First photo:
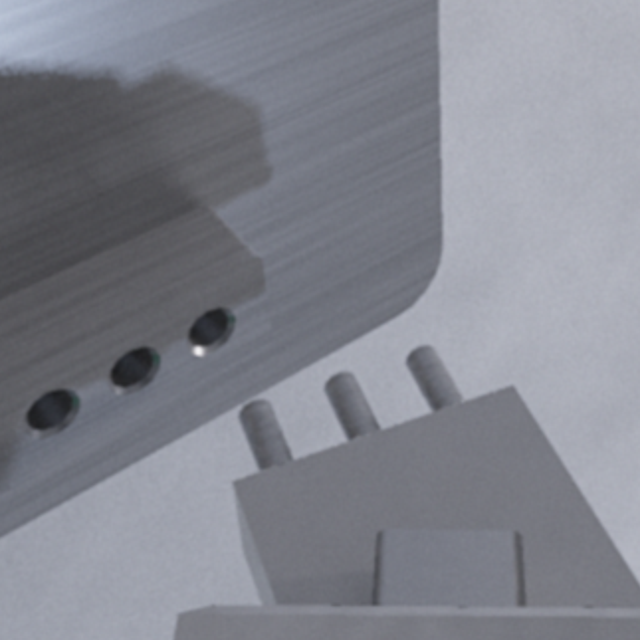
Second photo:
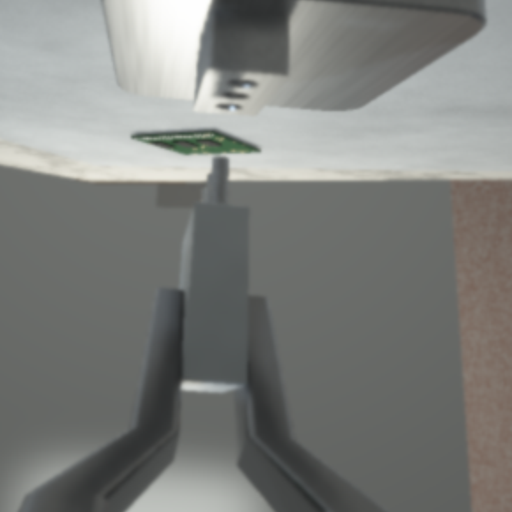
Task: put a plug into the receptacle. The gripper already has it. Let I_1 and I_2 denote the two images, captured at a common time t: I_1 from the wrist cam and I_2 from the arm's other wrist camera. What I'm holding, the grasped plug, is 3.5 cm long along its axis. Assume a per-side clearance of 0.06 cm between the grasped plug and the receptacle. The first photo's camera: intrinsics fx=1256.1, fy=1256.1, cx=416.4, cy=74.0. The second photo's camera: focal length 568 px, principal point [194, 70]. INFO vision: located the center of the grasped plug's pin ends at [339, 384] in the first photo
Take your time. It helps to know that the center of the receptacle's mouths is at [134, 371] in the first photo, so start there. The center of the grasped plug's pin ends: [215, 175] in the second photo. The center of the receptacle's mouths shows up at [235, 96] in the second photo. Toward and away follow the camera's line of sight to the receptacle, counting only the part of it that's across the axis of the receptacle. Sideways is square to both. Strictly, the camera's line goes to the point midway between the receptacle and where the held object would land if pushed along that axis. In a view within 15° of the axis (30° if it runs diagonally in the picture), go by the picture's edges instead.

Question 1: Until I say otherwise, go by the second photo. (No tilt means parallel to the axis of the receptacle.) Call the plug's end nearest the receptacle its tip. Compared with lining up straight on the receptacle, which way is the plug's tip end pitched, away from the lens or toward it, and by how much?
Away from the lens, 15°

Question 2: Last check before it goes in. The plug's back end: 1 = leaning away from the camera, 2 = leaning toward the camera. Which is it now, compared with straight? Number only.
2

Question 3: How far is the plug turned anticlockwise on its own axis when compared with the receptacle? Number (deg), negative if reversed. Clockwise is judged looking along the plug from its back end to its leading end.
0

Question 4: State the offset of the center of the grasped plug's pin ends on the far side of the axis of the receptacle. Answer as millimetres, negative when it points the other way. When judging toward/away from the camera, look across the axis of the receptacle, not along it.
14.1

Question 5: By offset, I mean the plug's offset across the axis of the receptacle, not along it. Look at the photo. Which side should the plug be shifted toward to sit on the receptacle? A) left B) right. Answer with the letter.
B

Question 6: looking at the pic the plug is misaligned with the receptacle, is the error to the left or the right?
to the left
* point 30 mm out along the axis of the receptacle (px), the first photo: [316, 603]
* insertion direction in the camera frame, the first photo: [-0.61, -0.42, 0.67]
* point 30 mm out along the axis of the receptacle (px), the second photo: [226, 280]
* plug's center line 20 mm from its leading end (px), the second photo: [210, 285]
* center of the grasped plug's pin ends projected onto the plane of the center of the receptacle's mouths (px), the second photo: [218, 113]
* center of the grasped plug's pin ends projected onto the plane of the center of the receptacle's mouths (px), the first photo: [269, 310]

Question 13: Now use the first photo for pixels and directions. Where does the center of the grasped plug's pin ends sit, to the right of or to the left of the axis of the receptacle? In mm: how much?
12.9 mm right

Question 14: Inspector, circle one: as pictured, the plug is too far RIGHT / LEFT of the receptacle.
Right

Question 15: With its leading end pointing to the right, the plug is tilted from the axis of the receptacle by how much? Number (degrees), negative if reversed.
14

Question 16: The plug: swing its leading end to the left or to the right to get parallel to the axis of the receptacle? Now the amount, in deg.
14° left
